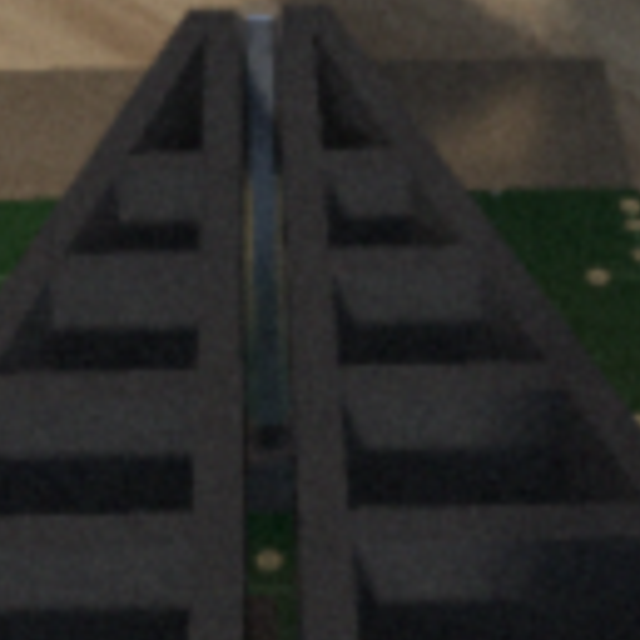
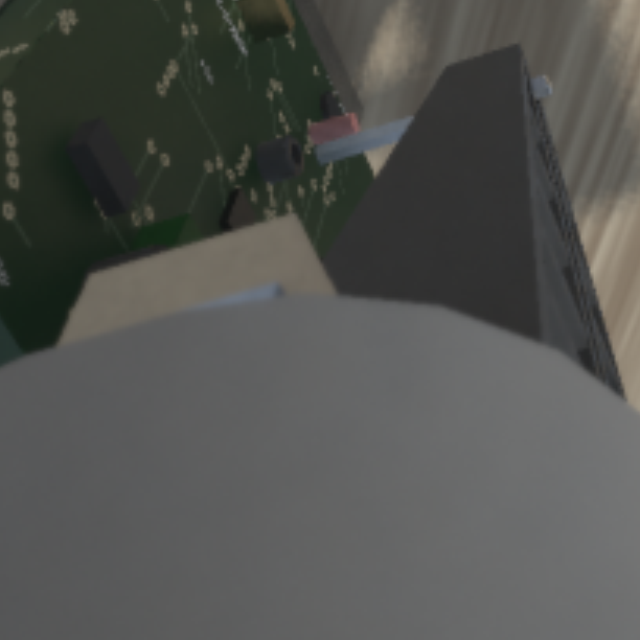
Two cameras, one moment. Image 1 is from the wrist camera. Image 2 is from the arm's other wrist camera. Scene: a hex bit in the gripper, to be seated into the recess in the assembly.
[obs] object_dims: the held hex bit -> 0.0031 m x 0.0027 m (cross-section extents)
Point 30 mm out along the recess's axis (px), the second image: x=501, y=95
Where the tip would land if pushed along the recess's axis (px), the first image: x=269, y=453
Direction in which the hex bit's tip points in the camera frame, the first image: [0.02, 0.92, 0.40]
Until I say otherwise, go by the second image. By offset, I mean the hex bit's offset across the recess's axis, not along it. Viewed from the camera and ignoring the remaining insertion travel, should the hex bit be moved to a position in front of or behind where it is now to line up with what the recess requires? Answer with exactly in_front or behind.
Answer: behind
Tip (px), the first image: x=268, y=414
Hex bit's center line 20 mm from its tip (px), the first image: x=262, y=177
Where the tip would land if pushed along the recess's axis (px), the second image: x=294, y=162
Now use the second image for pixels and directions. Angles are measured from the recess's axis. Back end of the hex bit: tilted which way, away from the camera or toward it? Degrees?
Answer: Away from the camera, 2°
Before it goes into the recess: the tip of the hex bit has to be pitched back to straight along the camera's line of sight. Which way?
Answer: Away from the lens
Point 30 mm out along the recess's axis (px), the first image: x=259, y=88
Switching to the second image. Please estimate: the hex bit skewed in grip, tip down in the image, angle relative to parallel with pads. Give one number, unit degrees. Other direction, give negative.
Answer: 0
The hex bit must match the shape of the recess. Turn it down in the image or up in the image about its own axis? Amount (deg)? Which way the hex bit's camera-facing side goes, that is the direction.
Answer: Hard to tell from this view: somewhere between 13 degrees up and 23 degrees down. A closer look or another angle would help.
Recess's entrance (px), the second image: x=296, y=154
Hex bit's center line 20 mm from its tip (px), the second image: x=456, y=113
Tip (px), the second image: x=318, y=155
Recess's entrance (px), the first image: x=269, y=435
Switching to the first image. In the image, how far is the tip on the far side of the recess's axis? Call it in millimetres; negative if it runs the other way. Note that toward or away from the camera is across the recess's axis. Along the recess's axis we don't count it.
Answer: -1.9
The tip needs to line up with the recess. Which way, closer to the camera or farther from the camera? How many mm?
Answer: 1.9 mm farther
